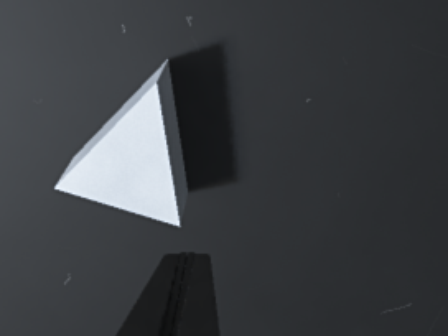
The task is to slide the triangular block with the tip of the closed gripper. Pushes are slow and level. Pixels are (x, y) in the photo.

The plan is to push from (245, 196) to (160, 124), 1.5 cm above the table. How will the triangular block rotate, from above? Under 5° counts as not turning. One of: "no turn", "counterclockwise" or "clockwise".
counterclockwise
